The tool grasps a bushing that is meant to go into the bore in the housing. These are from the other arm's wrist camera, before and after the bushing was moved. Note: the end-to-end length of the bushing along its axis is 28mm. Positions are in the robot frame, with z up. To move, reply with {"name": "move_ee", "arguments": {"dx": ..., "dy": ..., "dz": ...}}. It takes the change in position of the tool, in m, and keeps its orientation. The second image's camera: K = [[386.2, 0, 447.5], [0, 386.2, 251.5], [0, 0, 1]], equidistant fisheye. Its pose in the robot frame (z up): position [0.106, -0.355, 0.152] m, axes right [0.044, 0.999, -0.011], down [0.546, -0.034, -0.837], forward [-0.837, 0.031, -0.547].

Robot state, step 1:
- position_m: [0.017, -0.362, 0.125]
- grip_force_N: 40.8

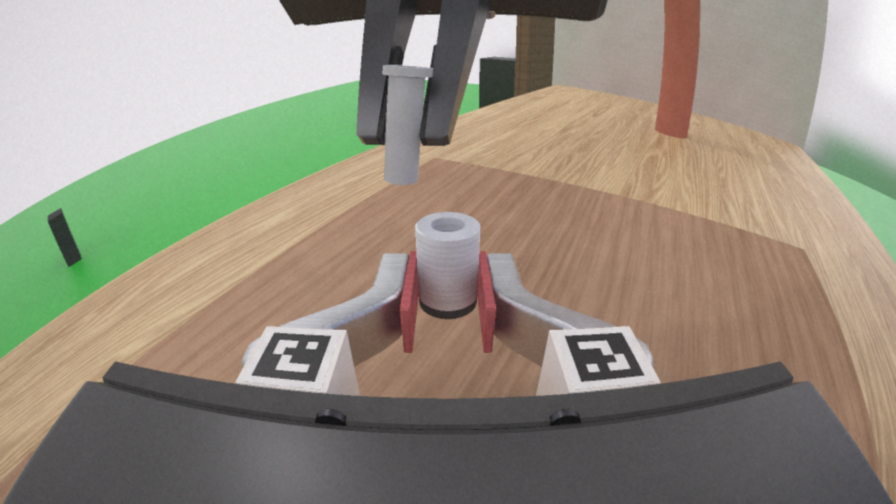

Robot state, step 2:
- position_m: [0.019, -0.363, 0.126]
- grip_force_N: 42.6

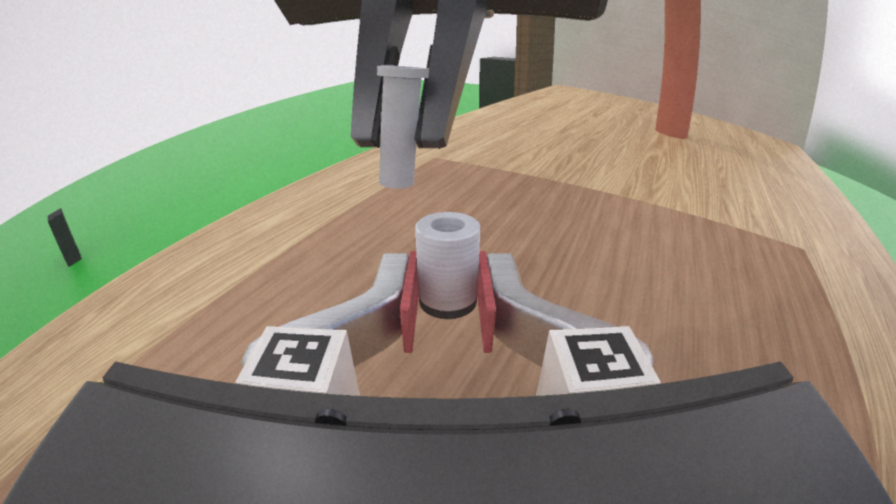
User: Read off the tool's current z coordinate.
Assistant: 0.126 m

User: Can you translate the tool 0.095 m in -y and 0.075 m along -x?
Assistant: {"name": "move_ee", "arguments": {"dx": -0.075, "dy": -0.095, "dz": 0.000}}
